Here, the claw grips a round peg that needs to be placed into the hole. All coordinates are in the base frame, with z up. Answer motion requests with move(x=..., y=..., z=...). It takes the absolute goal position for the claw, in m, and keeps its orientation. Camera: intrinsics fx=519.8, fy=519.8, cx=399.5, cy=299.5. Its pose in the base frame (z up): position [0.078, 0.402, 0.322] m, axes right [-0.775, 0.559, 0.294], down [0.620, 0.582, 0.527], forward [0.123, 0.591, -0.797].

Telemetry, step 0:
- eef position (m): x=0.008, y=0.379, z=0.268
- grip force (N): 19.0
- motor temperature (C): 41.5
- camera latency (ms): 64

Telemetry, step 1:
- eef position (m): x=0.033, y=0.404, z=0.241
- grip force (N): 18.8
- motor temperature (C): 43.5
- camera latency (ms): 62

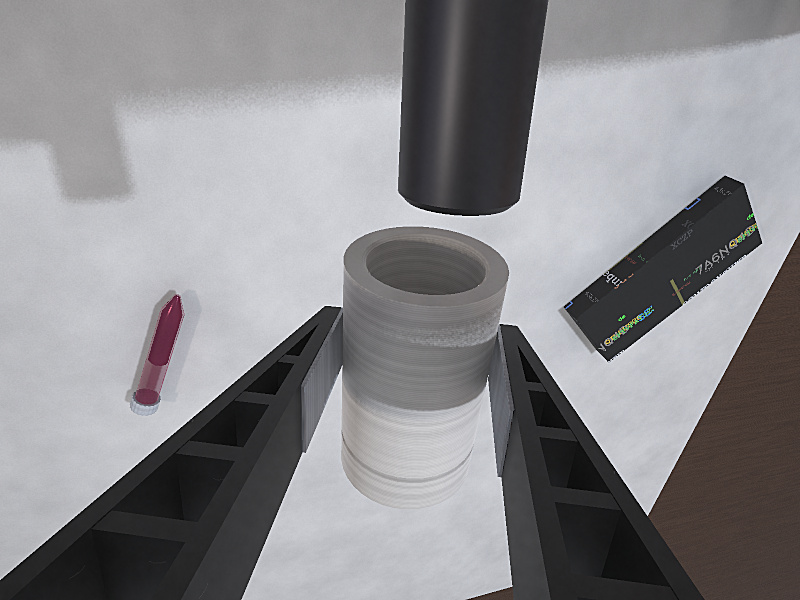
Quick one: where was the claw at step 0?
x=0.008, y=0.379, z=0.268
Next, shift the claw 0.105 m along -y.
move(x=0.033, y=0.299, z=0.241)
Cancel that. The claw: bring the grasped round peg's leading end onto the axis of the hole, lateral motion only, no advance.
move(x=0.036, y=0.401, z=0.240)
